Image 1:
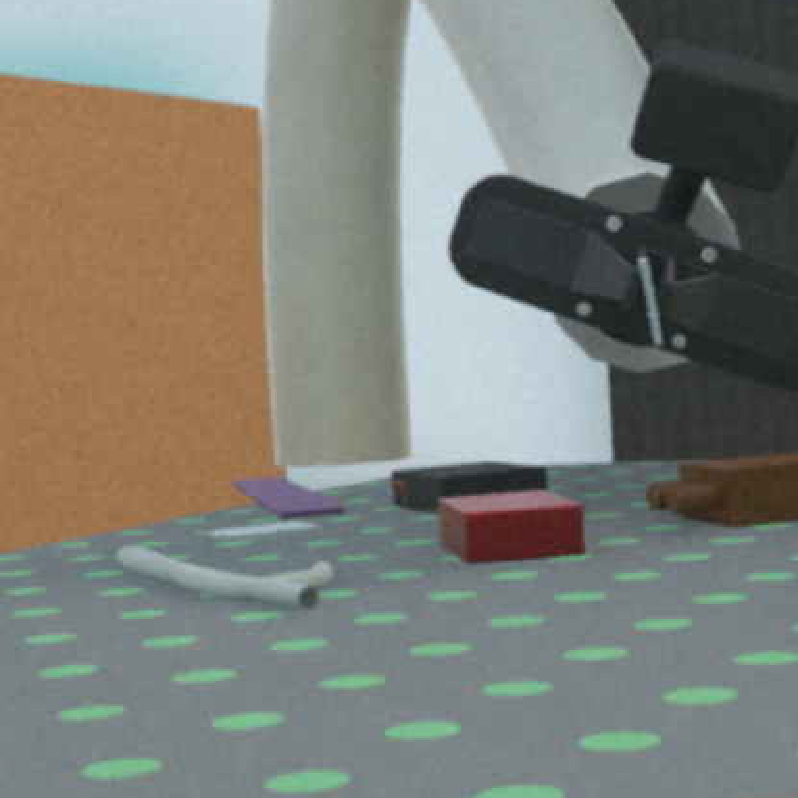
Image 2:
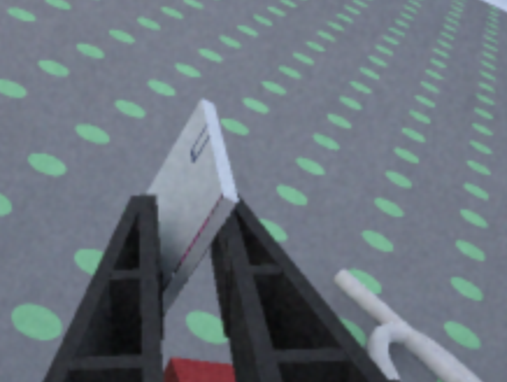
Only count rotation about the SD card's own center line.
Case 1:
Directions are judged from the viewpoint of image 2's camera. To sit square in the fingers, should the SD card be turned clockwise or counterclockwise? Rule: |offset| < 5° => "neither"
Counterclockwise
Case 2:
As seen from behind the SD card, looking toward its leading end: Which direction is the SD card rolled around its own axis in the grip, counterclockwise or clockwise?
Clockwise
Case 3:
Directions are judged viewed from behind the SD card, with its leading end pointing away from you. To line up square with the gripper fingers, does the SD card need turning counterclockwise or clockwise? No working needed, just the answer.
Counterclockwise
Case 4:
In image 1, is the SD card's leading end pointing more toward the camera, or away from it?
Toward
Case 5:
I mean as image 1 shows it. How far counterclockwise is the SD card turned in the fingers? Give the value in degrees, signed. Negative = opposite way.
+29
